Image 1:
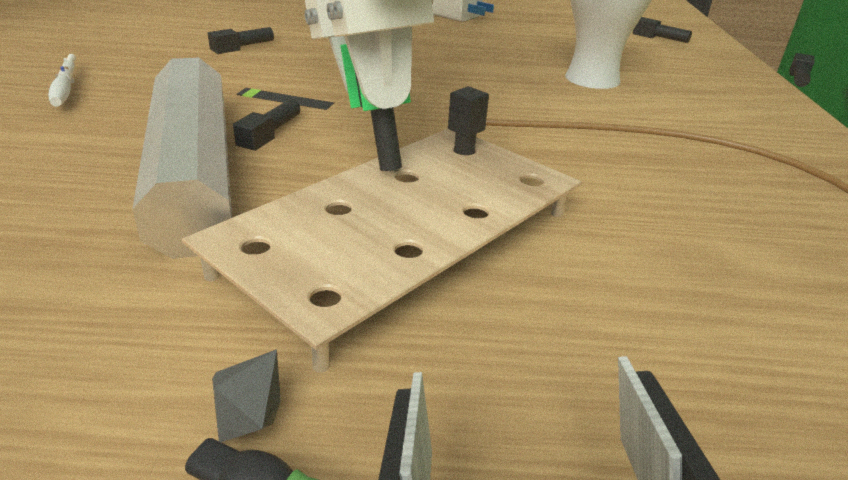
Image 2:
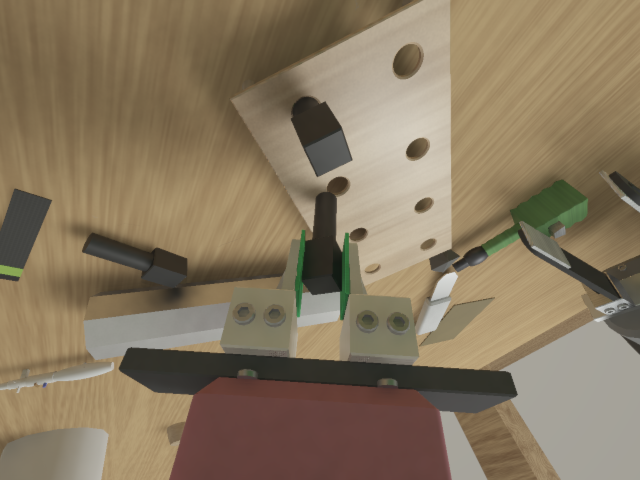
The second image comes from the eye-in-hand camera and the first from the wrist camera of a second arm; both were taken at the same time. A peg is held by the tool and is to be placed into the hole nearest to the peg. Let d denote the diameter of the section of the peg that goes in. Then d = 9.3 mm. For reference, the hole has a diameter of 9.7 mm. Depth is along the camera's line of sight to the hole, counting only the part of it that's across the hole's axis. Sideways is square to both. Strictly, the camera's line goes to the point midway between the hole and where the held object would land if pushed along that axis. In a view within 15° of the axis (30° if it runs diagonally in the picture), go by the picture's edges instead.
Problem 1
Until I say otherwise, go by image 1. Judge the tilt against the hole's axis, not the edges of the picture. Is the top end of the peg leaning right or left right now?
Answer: Left
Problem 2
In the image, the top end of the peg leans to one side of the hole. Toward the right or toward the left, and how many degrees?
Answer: Toward the left, 10°
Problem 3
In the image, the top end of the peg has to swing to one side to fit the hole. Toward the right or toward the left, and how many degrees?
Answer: Toward the right, 10°
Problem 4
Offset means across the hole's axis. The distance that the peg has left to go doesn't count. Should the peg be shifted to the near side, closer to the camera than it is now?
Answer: Yes
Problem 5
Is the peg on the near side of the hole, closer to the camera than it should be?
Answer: No
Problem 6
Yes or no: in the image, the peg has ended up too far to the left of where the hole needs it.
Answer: Yes
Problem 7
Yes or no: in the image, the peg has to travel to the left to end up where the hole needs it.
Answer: No
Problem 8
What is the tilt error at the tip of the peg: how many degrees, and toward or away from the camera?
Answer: 15° toward the camera
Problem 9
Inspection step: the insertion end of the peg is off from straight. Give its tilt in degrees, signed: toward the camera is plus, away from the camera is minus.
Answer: 15°
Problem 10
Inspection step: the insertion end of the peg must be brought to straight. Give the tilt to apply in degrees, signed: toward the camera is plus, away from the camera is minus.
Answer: -15°
